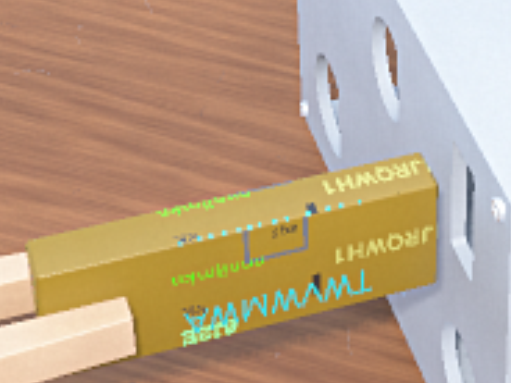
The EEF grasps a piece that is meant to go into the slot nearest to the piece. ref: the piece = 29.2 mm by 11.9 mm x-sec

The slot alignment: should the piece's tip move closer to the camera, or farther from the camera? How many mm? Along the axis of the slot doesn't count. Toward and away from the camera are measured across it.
Hard to tell from this view: somewhere between 7.0 mm closer and 4.0 mm farther. A closer look or another angle would help.

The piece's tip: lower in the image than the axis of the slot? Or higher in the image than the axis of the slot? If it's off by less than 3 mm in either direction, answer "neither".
neither
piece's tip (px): (430, 217)
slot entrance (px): (462, 211)
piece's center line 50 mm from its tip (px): (206, 270)
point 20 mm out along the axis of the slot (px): (376, 232)
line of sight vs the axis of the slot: 75.1°
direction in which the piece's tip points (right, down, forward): [0.93, -0.18, 0.33]
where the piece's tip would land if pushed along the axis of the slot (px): (463, 209)
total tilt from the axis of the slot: 0.2°
